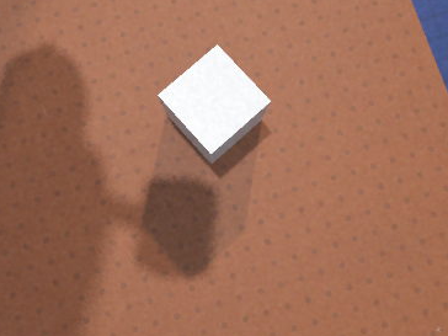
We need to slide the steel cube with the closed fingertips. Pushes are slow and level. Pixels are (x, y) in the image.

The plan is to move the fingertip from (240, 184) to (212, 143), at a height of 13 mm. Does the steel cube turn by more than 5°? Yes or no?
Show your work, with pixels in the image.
In the image, it goes mostly up.
The center of mass is at (214, 108).
The push's line passes left of the center of mass.
Pushing up, left of the center of mass, turns it clockwise.
Answer: Yes
